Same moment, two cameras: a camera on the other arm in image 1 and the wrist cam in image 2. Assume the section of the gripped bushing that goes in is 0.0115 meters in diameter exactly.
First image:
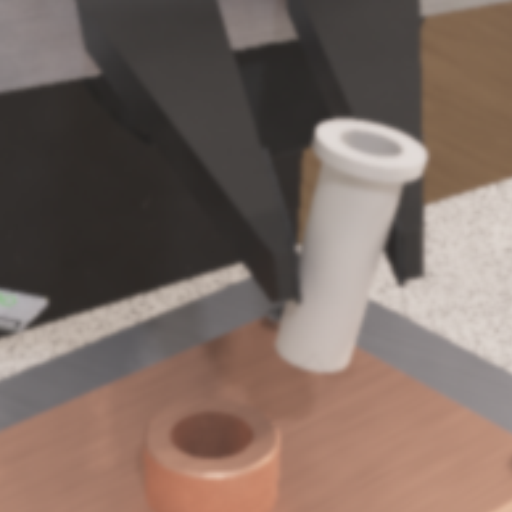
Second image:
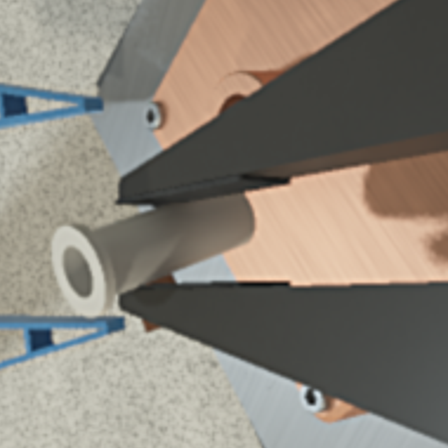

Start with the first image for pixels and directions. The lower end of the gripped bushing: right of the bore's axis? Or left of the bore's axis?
Right
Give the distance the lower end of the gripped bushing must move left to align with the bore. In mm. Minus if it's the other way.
15
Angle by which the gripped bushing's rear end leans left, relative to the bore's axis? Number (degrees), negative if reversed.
-10.8
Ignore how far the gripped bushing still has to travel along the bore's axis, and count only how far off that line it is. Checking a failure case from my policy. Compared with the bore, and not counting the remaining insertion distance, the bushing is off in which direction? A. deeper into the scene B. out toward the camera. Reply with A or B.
A
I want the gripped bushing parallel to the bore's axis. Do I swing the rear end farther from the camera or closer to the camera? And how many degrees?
Closer, 1.6 degrees
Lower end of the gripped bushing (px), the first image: [312, 351]
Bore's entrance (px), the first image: [211, 434]
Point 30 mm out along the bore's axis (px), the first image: [212, 255]
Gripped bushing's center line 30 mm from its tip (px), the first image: [365, 165]
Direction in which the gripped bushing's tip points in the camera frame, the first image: [-0.17, 0.76, 0.63]
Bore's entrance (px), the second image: [237, 128]
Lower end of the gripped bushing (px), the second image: [232, 215]
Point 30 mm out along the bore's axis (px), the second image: [99, 137]
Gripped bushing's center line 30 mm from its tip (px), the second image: [93, 266]
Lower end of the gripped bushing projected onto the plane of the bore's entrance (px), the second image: [273, 210]
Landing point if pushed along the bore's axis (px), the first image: [309, 402]
